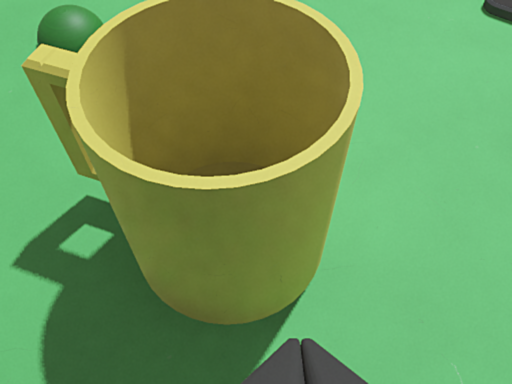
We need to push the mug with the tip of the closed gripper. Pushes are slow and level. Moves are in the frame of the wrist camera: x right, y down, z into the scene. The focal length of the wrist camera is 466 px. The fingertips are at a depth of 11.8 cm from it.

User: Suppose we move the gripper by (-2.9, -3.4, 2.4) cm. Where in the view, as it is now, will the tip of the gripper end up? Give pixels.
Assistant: (197, 215)

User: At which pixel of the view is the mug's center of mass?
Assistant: (211, 177)

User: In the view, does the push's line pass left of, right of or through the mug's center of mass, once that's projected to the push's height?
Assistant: Left of it

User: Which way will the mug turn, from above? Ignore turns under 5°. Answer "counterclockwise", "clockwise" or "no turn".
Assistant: clockwise

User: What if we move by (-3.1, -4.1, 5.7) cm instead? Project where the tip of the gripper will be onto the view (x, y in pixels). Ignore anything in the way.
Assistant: (203, 193)

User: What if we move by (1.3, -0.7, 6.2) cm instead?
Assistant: (317, 280)

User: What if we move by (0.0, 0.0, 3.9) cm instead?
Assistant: (288, 314)
